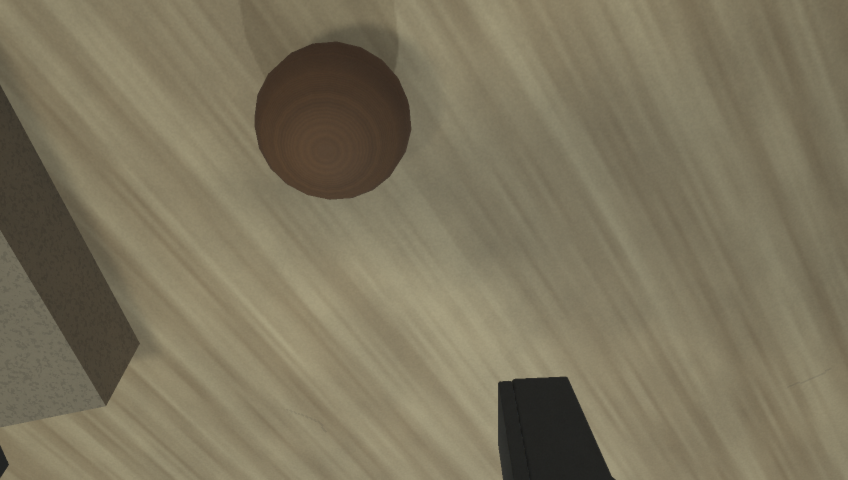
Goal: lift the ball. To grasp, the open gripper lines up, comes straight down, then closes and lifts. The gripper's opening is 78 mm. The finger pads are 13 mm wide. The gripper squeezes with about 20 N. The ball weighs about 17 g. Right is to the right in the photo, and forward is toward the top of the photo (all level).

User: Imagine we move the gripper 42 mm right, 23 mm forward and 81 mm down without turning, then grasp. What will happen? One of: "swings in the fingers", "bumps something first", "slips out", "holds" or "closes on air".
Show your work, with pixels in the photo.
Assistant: Open fingertips: (315, 115) and (642, 99)
Their height above the table: 23 mm
Way in: a finger hits the ball at (307, 148).
Answer: bumps something first
